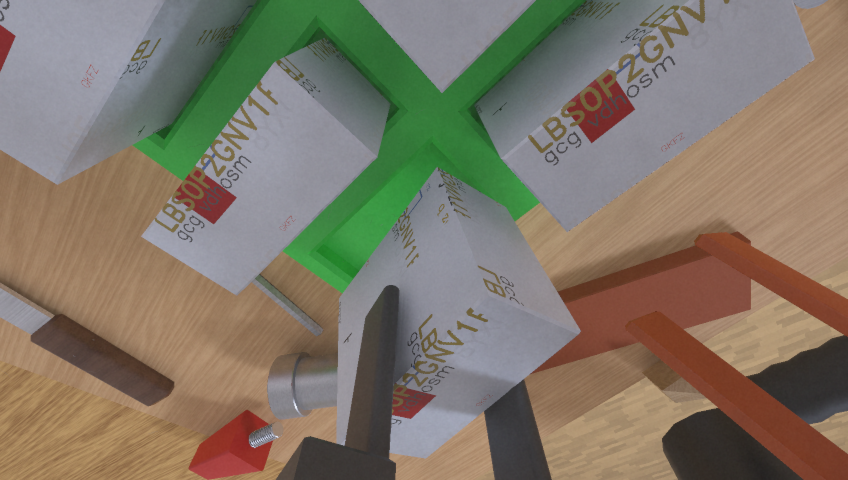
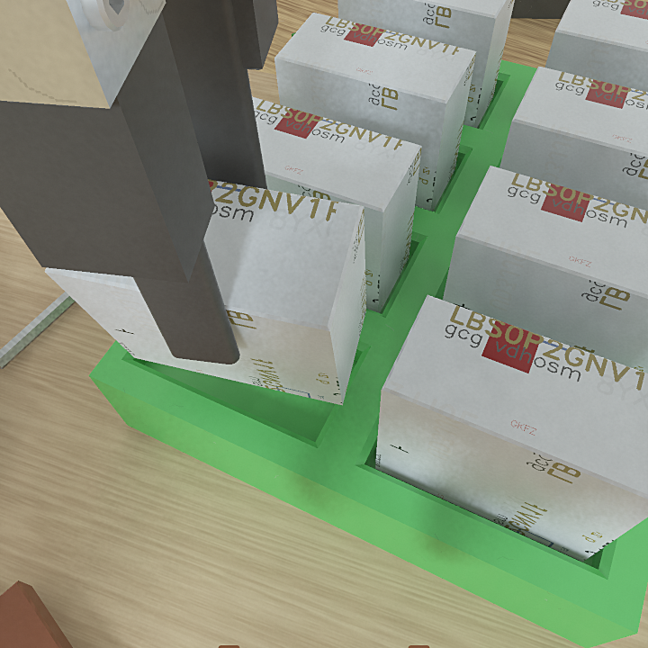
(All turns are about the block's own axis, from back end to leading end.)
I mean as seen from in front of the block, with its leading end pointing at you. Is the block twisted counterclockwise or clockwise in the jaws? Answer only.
counterclockwise

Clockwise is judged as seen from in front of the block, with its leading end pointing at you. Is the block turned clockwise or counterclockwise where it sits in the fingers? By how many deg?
counterclockwise, 6°

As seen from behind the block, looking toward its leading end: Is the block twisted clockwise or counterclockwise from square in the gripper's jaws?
clockwise
